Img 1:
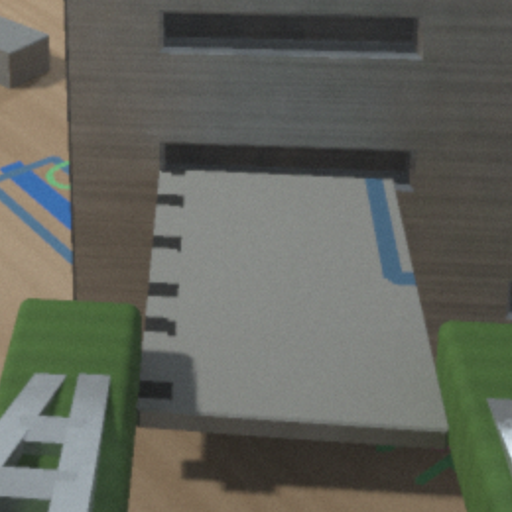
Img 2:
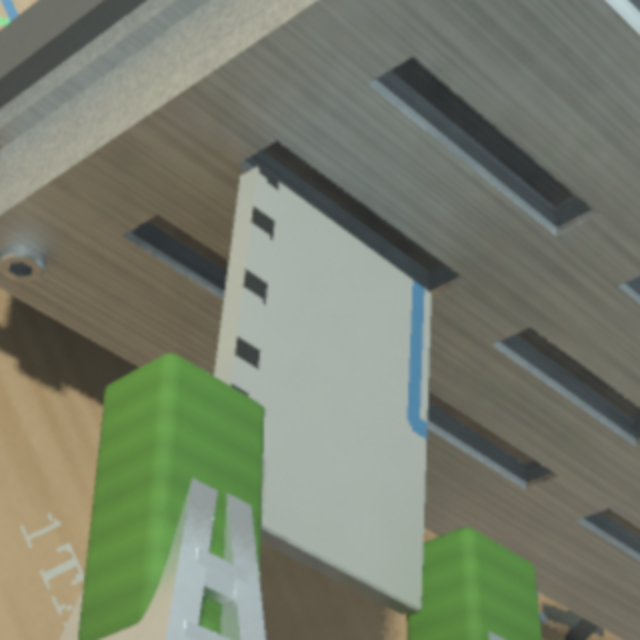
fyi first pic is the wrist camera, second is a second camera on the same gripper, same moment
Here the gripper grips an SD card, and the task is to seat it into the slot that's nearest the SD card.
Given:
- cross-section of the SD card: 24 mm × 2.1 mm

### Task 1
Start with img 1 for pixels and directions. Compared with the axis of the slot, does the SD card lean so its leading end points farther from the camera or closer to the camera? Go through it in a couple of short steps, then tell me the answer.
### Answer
If it were straight, the SD card would be seen about 32° from end-on
It's seen about 36° from end-on
Its tail end leans 36 - 32 = 4° farther from the camera, so its leading end points closer to the camera
Answer: Closer
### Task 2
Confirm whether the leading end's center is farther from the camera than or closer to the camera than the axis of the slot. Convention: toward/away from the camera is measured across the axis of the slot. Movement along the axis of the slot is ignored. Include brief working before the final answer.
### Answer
Img 1: leading end at [274, 181], slot at [286, 166]
Img 2: leading end at [340, 235], slot at [357, 225]
Let g be the gap along the axis, d the offset away from img 1's camera, and s the offset to the right in img 1
s ≈ -1.4 mm
In img 1 it looks 1.5 mm out along the axis: 0.51 g + 0.86 d + 0.01 s = 1.5
In img 2 it looks 0.9 mm out along the axis: 0.77 g + 0.46 d + 0.43 s = 0.9
Solving: g = 1.4 mm, d = 0.9 mm
Answer: Farther
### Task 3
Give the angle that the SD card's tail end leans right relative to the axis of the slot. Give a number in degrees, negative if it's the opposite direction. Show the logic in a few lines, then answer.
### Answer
Leading end at [274, 181]
30 mm back along its center line: [288, 409]
If it were straight, that would be at [292, 387]
The difference has a component of 5.6 px left
At about 12.7 px/mm, that's 5.6 / 12.7 = 0.4 mm
Its tail end leans asin(0.4 / 30) = 1° that way, so its leading end points right
Answer: -1
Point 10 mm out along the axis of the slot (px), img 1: [292, 220]
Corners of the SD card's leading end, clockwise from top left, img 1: [160, 167], [392, 178], [390, 195], [160, 184]
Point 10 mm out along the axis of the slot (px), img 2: [358, 313]
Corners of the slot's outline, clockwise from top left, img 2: [245, 164], [276, 145], [460, 280], [429, 295]
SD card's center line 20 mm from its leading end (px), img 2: [325, 428]
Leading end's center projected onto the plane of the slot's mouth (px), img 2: [340, 223]
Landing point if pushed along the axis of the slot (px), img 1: [273, 174]
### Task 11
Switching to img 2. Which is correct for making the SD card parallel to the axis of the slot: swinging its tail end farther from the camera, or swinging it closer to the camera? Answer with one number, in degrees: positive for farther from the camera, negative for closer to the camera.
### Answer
-2
